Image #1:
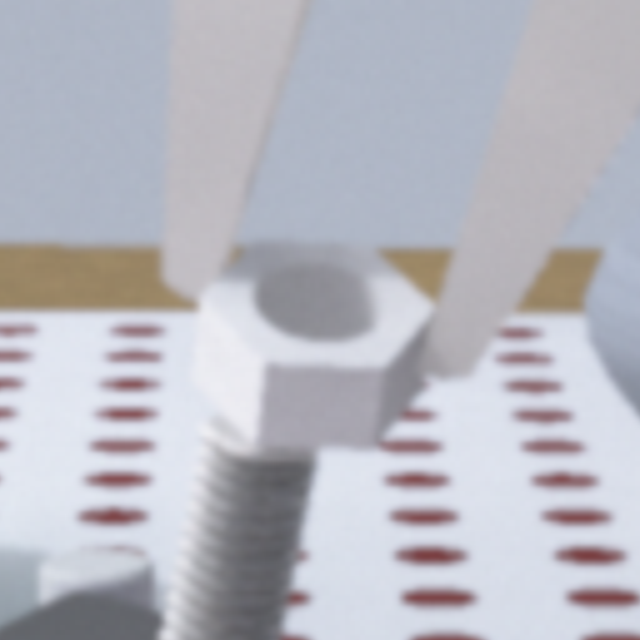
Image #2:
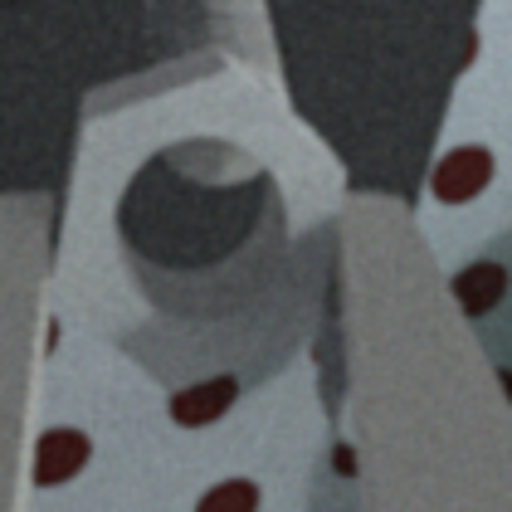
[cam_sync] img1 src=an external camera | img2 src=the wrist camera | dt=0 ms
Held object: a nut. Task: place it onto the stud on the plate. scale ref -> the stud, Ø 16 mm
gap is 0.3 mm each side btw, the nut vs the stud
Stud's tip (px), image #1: (263, 432)
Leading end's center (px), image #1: (308, 387)
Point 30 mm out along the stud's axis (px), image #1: (308, 210)
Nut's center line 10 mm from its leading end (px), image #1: (316, 325)
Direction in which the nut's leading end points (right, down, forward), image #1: [-0.16, 0.76, 0.64]
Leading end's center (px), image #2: (188, 186)
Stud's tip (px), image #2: (222, 126)
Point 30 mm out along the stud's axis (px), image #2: (257, 337)
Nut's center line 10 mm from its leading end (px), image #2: (197, 216)
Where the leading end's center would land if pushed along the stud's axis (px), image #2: (183, 146)
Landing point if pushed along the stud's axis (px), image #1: (298, 435)
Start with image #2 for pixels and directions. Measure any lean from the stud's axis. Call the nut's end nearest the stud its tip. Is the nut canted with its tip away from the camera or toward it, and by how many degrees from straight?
Tip away from the camera, 21°
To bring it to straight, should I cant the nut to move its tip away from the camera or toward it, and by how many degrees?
Tip toward the camera, 21°
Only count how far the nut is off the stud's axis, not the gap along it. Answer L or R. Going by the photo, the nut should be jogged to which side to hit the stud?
R
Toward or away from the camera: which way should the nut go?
Toward the camera
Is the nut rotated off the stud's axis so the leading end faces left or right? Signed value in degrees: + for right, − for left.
-4
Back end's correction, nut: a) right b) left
b
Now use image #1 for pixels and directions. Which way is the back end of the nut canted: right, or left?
It's canted left.
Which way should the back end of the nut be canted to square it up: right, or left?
It should be canted right.
